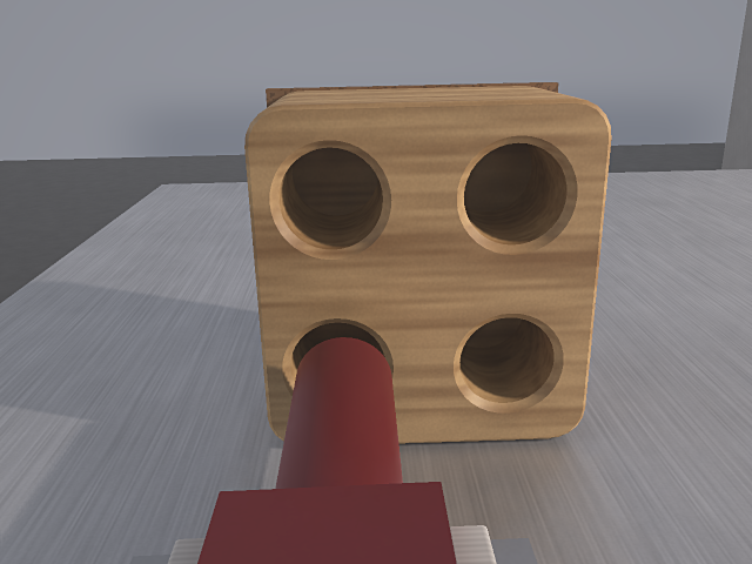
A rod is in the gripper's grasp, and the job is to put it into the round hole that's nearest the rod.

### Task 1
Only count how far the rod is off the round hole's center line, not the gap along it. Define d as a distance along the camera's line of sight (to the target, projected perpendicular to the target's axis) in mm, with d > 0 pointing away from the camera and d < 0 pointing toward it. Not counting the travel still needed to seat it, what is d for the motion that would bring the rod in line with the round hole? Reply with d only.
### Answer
1
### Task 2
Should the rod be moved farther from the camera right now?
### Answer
Yes
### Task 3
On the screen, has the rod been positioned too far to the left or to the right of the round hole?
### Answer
It has been positioned too far to the right.
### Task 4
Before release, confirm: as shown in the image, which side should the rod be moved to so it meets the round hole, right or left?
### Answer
Left
